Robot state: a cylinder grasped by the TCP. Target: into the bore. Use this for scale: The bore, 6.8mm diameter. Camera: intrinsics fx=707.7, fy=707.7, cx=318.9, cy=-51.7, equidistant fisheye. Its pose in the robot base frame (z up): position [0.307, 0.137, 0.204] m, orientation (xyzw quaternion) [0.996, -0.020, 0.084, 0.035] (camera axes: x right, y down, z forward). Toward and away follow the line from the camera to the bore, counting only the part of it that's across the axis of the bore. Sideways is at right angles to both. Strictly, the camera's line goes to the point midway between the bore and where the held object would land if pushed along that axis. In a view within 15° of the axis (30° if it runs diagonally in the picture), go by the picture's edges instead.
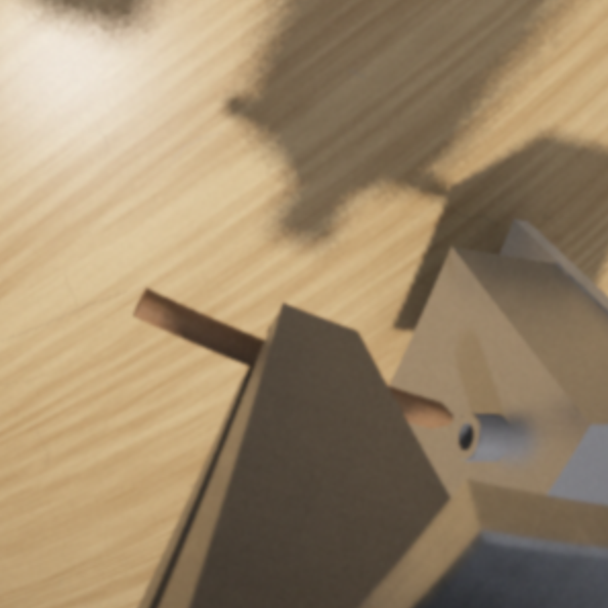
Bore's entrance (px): (466, 436)
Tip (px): (450, 419)
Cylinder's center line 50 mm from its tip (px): (240, 346)
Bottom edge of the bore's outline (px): (464, 450)
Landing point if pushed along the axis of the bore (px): (475, 420)

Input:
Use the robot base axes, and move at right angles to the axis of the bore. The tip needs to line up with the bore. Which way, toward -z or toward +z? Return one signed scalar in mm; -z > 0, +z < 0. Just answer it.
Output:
0.1

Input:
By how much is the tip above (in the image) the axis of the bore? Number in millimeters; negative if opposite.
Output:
3.9

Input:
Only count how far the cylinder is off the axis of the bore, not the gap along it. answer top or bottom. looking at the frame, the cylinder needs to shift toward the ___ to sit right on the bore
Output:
bottom

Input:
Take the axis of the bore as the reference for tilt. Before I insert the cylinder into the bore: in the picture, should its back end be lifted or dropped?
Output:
Dropped

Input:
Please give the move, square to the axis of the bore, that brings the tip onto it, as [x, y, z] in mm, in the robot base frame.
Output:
[-1.8, -4.7, -0.1]

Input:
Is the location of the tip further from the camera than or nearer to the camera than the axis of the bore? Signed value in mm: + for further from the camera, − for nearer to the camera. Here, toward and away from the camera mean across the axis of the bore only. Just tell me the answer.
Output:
-3.2

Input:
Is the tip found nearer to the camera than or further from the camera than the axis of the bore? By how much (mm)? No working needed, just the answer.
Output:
Nearer, 3.2 mm

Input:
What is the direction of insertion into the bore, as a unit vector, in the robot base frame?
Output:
[0.94, -0.35, 0.00]
